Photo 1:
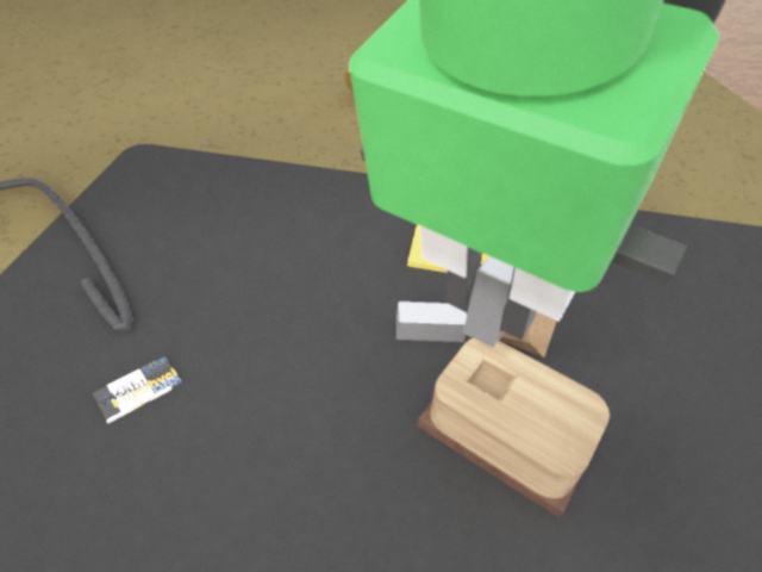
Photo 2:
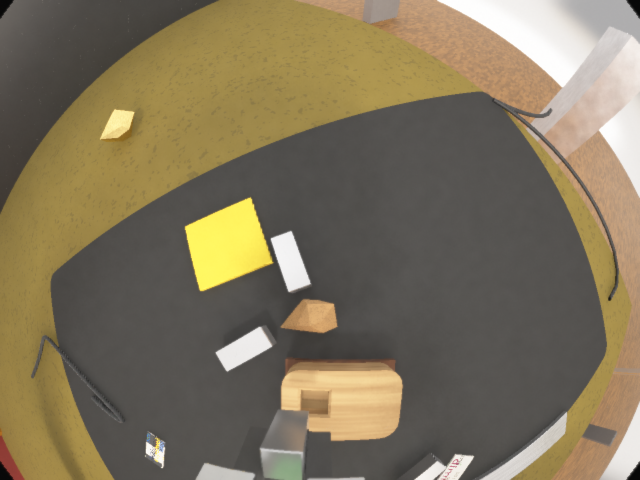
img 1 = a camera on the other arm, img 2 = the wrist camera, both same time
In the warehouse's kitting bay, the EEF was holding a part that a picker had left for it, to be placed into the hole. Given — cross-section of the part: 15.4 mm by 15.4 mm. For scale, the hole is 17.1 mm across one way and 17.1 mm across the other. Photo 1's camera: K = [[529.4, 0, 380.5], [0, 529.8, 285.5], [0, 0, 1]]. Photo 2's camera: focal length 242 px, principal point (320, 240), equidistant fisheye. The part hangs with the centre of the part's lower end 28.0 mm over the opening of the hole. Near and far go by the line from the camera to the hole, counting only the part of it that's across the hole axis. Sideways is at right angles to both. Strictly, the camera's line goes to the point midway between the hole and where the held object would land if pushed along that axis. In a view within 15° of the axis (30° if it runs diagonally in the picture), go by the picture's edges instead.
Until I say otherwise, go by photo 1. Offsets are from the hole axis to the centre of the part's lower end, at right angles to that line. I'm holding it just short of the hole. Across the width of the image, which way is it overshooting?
To the left.
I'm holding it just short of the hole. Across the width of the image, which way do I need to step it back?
To the right.
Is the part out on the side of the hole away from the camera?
Yes
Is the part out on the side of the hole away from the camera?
Yes
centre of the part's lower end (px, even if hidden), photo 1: (485, 330)
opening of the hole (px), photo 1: (491, 376)
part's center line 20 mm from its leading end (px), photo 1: (493, 300)
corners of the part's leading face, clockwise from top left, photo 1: (478, 314), (505, 327), (492, 347), (464, 333)
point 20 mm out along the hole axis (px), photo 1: (500, 351)
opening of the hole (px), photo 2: (314, 403)
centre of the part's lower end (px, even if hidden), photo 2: (293, 422)
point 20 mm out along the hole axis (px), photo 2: (312, 416)
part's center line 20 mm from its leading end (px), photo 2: (288, 441)
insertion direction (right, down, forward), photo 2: [0.01, 0.27, 0.96]
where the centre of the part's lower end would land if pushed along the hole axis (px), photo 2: (299, 402)
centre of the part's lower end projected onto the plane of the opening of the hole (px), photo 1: (474, 367)
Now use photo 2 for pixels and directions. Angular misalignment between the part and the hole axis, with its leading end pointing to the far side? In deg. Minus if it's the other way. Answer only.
0.0
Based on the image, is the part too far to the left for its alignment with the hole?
Yes
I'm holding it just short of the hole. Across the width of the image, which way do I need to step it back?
To the right.
